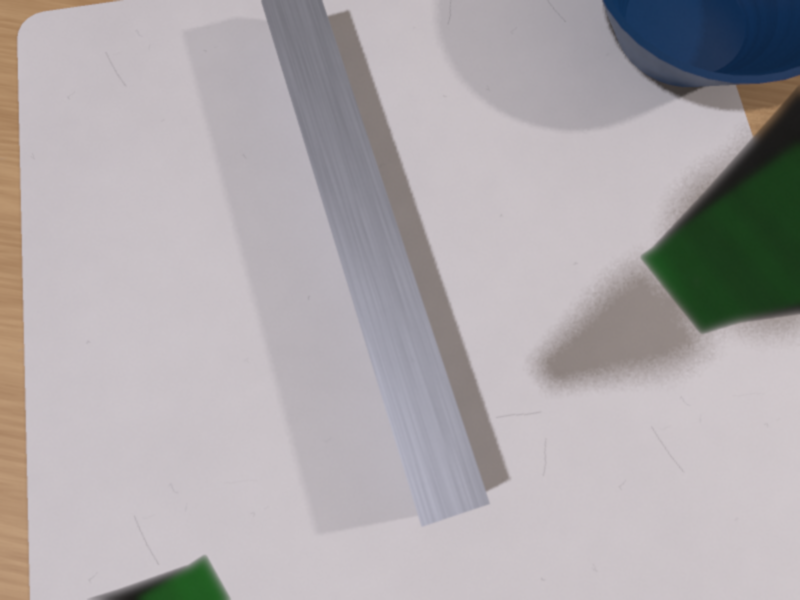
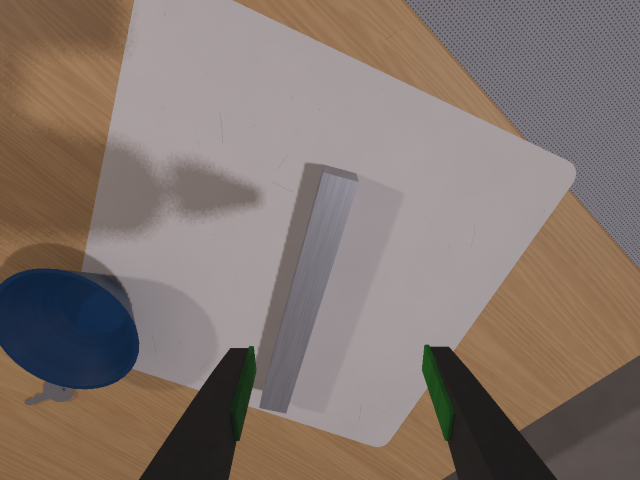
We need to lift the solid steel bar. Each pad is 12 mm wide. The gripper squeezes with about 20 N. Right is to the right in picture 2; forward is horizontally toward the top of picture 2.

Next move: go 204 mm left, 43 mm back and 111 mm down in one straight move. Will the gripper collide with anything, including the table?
No.
